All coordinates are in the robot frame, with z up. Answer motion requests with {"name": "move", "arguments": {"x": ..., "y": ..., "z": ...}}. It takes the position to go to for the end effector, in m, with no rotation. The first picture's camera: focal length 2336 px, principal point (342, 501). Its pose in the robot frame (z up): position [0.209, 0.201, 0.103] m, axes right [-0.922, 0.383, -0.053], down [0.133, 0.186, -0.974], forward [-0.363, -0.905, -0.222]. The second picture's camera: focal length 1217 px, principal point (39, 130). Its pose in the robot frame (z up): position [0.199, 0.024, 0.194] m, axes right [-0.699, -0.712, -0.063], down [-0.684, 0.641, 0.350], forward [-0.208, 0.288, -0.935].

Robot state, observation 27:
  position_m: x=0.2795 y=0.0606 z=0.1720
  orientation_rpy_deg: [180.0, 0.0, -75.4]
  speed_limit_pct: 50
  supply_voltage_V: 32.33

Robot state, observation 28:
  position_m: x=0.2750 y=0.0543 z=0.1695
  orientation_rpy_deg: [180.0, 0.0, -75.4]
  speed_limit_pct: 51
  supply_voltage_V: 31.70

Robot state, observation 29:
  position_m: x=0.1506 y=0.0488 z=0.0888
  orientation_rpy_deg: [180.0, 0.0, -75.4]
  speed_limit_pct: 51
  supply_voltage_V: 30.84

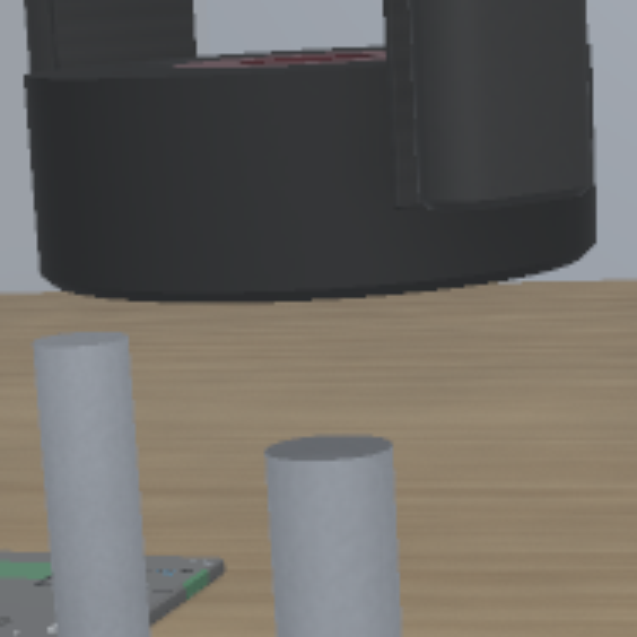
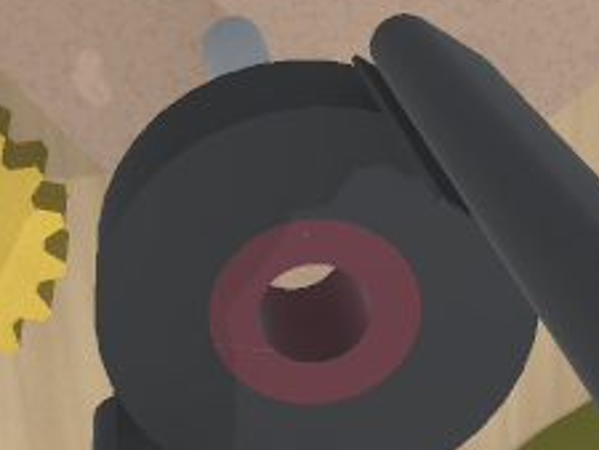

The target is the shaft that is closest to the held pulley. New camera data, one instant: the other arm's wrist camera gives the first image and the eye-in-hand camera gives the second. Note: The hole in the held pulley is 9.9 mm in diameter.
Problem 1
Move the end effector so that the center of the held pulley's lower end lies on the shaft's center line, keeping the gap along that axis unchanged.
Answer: {"name": "move", "arguments": {"x": 0.1506, "y": 0.0488, "z": 0.0888}}
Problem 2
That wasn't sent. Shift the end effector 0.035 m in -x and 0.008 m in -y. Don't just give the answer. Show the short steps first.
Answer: Now at x=0.1506 y=0.0488 z=0.0888
Move by x=-0.0350 y=-0.0080 z=0.0000
x: 0.1506 - 0.0350 = 0.1156
y: 0.0488 - 0.0080 = 0.0408
z: 0.0888 + 0.0000 = 0.0888
Final answer: {"name": "move", "arguments": {"x": 0.1156, "y": 0.0408, "z": 0.0888}}
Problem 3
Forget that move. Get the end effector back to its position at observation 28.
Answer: {"name": "move", "arguments": {"x": 0.2750, "y": 0.0543, "z": 0.1695}}
